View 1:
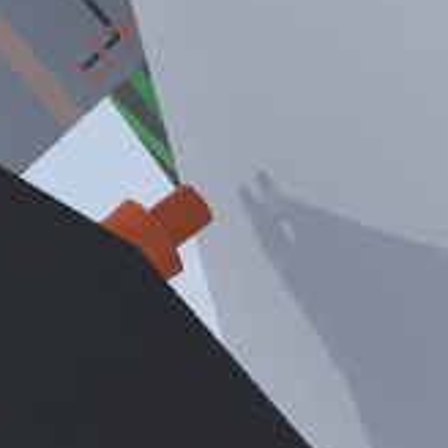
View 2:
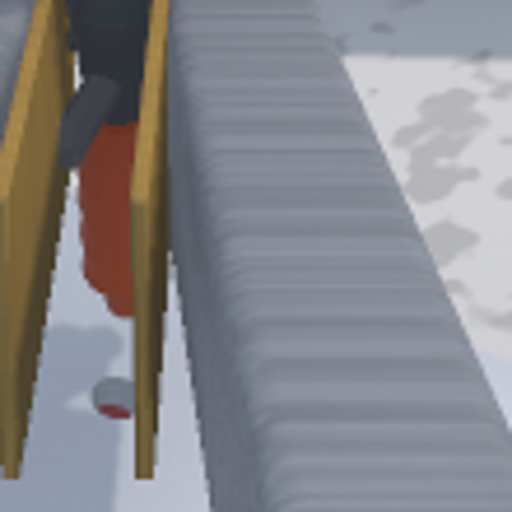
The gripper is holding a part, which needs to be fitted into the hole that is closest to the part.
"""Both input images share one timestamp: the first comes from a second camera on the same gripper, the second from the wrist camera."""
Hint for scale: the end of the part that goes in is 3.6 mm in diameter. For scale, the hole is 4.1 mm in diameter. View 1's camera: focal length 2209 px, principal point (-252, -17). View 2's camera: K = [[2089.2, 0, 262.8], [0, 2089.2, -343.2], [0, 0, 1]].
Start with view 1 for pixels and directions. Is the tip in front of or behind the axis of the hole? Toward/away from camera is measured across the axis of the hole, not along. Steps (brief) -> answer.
View 1: tip at (197, 202), hole at (271, 197)
View 2: tip at (128, 301), hole at (117, 397)
Let g be the gap along the axis, d the offset away from view 1's camera, and s the offset downward in view 1
s ≈ -1.9 mm
In view 1 it looks 5.2 mm out along the axis: 0.95 g + 0.31 d = 5.2
In view 2 it looks 7.1 mm out along the axis: 0.66 g + 0.69 d - 0.28 s = 7.1
Solving: g = 3.4 mm, d = 6.2 mm
=> behind
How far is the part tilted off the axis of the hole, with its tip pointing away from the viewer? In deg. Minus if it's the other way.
2
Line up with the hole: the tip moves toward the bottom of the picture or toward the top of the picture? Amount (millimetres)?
down, 1.9 mm
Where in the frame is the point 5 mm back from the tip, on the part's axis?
(147, 240)
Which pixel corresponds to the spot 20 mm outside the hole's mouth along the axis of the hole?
(31, 311)
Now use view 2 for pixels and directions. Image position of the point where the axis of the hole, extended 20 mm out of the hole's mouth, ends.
(154, 204)
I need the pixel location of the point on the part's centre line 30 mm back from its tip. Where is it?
(113, 20)
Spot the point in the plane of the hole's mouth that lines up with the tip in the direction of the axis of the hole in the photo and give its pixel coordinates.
(122, 331)
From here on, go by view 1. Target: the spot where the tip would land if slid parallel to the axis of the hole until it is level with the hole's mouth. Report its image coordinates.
(236, 184)
